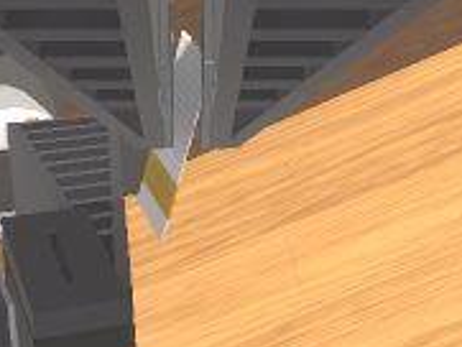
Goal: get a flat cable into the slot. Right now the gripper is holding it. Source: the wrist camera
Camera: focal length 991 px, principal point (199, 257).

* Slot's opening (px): (61, 255)
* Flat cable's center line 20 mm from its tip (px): (180, 107)
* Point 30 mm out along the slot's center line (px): (54, 85)
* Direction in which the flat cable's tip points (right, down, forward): [-0.26, 0.86, 0.44]
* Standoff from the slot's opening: 5.5 mm
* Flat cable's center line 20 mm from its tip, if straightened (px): (151, 109)
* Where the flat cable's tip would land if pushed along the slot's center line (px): (149, 248)

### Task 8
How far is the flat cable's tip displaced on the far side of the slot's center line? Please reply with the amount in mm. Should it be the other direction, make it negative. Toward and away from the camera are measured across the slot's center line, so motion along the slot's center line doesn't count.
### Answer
+1.7

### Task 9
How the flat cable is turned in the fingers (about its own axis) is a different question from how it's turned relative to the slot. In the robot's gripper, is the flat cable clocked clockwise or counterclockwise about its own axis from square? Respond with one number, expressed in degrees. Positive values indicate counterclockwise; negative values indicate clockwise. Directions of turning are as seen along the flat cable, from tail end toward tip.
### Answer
+18

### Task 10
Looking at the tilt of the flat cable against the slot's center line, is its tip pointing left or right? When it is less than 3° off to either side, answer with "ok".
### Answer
Left

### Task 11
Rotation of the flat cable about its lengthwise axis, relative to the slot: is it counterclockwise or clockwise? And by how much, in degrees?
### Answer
1° clockwise

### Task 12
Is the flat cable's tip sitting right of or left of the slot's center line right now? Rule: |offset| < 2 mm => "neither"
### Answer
Right

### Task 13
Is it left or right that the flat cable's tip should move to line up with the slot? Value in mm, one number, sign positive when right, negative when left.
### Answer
-14.5

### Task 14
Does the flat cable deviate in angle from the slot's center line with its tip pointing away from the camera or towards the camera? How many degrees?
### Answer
5° towards

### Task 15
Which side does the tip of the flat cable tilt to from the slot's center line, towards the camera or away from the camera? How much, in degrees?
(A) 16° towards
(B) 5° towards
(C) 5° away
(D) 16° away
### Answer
B
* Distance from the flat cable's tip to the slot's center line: 14.6 mm
